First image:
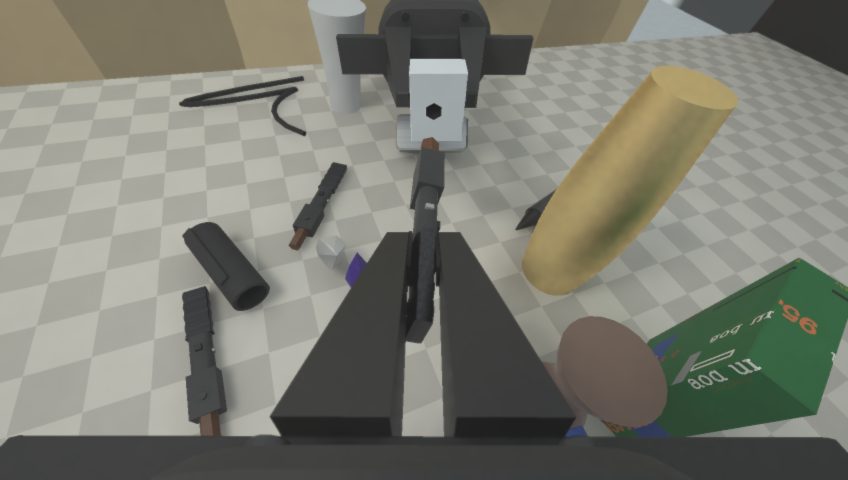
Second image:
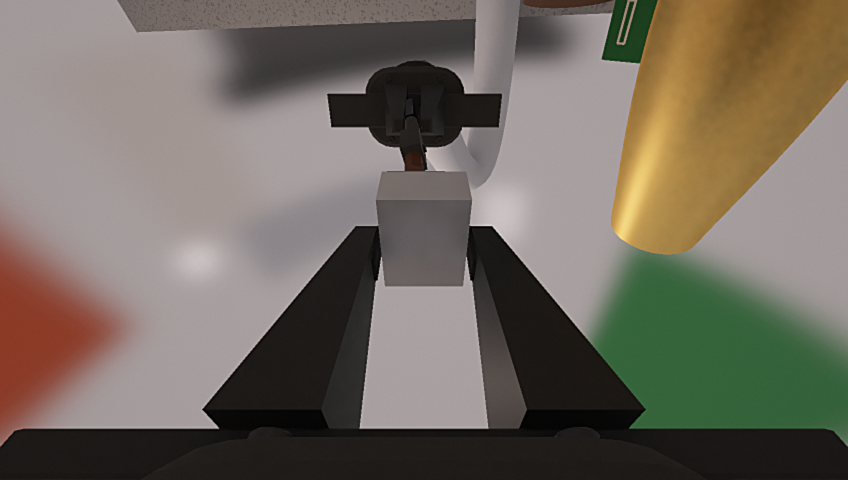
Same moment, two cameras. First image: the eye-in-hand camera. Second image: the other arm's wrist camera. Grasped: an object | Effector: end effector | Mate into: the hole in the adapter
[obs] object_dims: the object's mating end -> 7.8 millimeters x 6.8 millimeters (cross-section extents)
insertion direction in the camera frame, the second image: [0.00, 0.62, -0.78]
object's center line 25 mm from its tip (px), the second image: (413,147)
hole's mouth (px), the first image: (433,111)
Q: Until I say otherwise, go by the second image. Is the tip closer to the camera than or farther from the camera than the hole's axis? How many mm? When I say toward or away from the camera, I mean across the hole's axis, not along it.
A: 0 mm
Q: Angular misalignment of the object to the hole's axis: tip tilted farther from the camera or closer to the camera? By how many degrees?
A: 0°
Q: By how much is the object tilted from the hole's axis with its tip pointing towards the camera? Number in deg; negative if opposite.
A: 0
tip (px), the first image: (429,144)
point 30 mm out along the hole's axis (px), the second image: (419,171)
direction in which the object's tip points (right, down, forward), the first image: [0.05, -0.73, 0.68]
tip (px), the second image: (414,173)
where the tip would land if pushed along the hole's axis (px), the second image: (412,213)
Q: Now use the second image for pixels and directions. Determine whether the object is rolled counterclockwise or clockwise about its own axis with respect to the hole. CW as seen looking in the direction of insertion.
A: clockwise
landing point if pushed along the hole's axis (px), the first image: (429,112)
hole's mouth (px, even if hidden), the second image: (419,214)
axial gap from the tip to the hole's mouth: 27 mm
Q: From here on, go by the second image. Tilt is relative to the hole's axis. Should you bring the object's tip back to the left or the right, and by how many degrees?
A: The left, 3°
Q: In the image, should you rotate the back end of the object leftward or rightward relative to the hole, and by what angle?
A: Rightward, 3°
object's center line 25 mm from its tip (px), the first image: (427,183)
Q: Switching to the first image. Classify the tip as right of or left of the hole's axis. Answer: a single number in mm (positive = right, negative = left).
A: -2
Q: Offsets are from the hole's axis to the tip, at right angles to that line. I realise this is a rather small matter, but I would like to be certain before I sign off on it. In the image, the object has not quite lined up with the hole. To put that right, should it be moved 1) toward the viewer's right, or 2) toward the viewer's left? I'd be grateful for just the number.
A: 1
